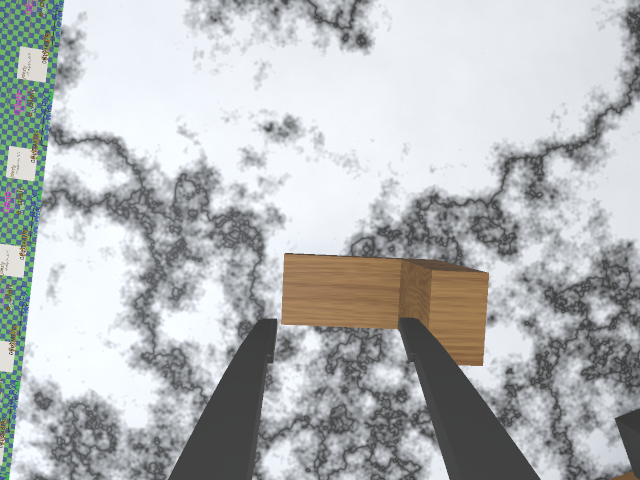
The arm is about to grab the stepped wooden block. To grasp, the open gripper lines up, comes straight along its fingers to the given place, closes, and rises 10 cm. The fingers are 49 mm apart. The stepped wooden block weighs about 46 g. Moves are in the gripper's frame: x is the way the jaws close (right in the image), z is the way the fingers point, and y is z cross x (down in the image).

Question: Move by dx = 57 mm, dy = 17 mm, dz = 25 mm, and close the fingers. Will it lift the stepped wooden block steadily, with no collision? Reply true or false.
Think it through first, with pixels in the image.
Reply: Open fingertips: [397, 308] and [493, 307]
Their height above the table: 28 mm
Way in: clear.
The fingers overlap it by 32 mm from their tips.
Width at the pads: 23 mm
Once gripped, the pads press on it head-on.
Weight: about 46 g
Center of mass: [401, 298]
The pads can hold that.
Answer: true
